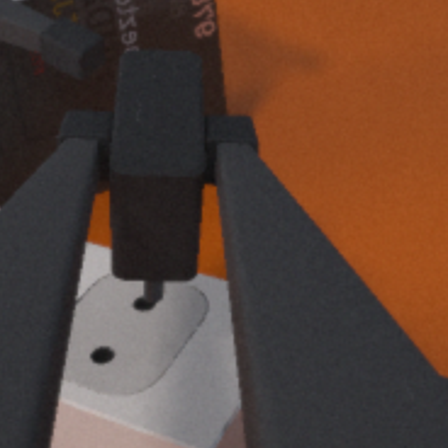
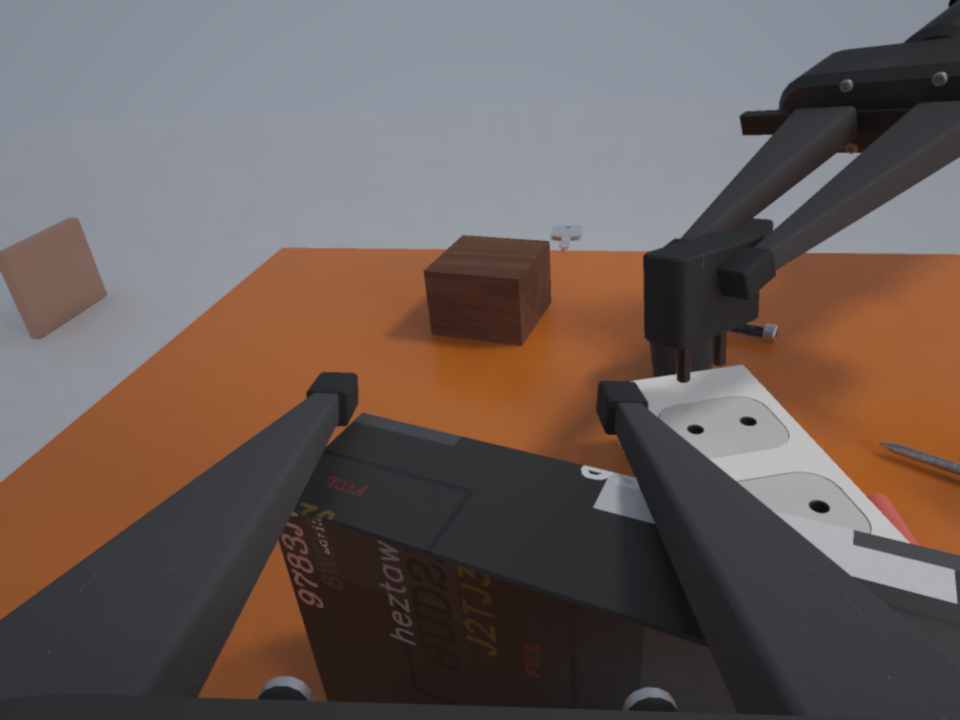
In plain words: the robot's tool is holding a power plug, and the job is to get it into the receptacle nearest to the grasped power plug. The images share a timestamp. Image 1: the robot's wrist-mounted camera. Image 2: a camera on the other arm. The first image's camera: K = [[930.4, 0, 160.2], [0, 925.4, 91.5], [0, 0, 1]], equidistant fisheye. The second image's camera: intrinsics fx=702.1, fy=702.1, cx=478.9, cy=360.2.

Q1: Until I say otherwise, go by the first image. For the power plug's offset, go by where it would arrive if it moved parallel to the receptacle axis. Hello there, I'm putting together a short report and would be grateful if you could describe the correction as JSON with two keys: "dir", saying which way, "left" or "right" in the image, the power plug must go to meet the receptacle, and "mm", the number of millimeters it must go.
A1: {"dir": "left", "mm": 9.4}

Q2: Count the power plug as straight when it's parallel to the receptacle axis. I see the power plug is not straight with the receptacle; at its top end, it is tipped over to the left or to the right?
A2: It is tipped to the right.

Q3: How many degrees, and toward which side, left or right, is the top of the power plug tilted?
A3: 8 degrees, right

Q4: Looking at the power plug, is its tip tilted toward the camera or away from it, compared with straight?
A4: away

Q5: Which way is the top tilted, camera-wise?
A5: Toward the camera.

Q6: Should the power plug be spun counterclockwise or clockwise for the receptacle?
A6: Clockwise

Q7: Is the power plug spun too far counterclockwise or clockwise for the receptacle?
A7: Counterclockwise
